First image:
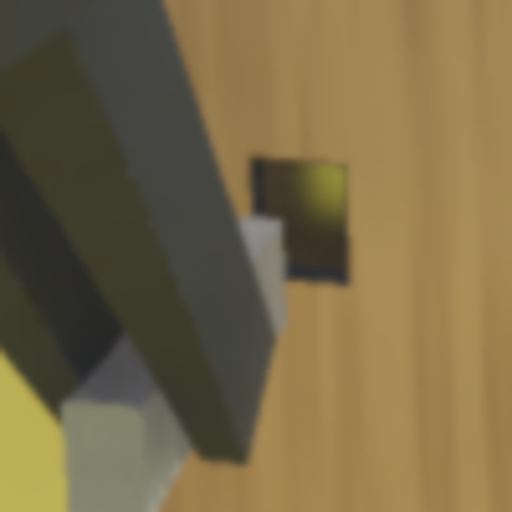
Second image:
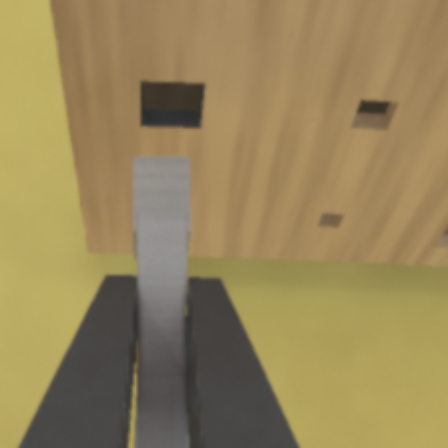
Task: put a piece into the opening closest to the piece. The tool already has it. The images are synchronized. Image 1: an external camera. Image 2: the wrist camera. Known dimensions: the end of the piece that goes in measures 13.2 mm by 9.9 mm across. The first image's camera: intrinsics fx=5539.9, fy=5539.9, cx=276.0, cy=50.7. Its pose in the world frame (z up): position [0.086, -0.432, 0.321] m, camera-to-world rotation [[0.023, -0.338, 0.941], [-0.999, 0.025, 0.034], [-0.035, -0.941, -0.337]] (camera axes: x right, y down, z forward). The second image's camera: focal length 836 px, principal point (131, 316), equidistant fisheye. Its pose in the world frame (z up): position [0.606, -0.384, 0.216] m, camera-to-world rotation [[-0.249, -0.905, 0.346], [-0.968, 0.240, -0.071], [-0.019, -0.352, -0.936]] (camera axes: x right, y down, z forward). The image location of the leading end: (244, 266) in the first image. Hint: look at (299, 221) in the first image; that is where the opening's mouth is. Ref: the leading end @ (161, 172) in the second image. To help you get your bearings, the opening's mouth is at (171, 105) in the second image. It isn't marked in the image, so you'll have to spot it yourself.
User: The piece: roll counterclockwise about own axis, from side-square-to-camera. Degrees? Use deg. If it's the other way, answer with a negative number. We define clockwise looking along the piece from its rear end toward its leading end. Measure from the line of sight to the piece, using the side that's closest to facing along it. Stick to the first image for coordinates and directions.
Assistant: 34
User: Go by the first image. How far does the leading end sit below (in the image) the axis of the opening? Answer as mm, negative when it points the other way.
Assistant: 0.0
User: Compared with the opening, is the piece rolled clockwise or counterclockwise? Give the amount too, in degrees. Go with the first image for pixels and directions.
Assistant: 0°
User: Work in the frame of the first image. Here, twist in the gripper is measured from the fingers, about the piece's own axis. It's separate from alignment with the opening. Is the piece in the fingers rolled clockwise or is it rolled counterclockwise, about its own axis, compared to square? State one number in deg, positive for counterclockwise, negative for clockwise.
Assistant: 0
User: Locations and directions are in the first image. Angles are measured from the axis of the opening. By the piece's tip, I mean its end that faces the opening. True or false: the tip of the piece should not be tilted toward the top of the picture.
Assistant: True
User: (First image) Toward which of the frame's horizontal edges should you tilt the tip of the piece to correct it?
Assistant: Toward the bottom edge
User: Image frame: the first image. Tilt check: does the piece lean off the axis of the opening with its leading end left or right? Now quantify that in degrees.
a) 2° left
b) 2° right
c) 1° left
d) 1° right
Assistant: a
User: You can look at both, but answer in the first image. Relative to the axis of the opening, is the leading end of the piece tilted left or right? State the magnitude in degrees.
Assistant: left, 2°
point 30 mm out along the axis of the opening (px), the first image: (219, 316)
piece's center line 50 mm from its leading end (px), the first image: (112, 457)
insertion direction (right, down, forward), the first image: [0.31, -0.33, 0.89]
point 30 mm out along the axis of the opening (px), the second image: (169, 244)
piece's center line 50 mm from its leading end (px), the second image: (161, 442)
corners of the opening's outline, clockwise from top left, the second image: (142, 82), (202, 84), (198, 127), (143, 125)
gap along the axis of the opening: 15.4 mm
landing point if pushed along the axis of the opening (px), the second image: (162, 105)
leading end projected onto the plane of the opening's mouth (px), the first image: (285, 219)
